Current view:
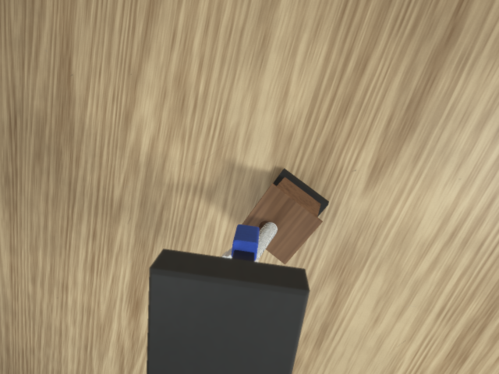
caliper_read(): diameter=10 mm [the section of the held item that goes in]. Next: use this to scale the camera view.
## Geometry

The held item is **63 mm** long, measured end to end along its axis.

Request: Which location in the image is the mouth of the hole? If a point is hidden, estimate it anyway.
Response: (266, 228)

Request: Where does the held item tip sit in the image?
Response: (270, 228)

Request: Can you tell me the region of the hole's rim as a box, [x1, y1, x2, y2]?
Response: [258, 220, 273, 235]

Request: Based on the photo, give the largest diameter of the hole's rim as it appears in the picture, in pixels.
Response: 15

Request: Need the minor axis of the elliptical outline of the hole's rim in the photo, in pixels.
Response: 13

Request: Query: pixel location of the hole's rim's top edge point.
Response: (266, 220)

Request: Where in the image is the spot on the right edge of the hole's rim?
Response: (273, 228)

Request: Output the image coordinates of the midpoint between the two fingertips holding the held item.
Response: (243, 260)

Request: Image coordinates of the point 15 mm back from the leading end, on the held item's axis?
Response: (264, 237)

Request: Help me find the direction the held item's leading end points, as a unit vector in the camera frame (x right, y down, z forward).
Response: [0.34, -0.23, 0.91]

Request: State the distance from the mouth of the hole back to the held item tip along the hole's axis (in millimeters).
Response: 2.7

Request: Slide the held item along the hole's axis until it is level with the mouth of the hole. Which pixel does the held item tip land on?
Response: (271, 226)

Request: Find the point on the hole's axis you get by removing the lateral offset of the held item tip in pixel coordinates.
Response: (265, 229)

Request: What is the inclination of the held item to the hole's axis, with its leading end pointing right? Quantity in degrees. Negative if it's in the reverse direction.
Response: 2.8

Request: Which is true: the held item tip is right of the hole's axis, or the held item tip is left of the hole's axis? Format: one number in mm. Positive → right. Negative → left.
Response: 4.2

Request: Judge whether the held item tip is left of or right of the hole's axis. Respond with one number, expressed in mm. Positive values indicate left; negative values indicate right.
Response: -4.2

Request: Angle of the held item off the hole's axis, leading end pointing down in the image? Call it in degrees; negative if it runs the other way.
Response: -0.5

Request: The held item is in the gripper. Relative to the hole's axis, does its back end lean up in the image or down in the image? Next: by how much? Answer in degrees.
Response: 0.5 degrees down

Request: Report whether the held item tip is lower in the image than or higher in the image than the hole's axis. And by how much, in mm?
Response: 1.4 mm higher

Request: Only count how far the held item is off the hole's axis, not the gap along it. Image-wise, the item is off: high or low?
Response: High
